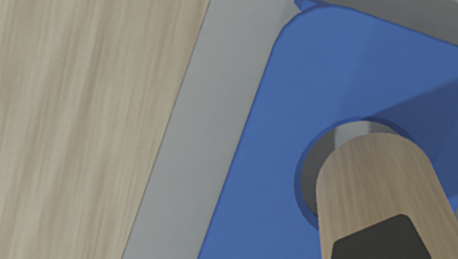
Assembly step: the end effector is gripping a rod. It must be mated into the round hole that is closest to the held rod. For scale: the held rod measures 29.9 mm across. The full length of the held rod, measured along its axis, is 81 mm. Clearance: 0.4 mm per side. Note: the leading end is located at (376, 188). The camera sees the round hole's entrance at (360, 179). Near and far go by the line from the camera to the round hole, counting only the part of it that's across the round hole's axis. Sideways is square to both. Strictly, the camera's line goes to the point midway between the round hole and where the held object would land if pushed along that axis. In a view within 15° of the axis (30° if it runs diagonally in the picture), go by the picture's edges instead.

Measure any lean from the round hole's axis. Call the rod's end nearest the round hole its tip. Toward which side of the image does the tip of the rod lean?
Right
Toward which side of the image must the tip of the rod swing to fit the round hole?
Left
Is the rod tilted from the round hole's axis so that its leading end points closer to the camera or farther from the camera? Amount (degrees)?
1.0° closer
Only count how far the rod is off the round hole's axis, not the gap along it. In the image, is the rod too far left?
No
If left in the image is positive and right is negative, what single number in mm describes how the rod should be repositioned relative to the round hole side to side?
+2 mm
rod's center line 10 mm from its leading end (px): (381, 207)
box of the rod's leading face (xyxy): [316, 132, 435, 241]
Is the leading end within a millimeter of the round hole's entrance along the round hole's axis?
no
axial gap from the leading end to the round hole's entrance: 9 mm
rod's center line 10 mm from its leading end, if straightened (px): (385, 204)
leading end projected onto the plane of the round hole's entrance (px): (368, 174)
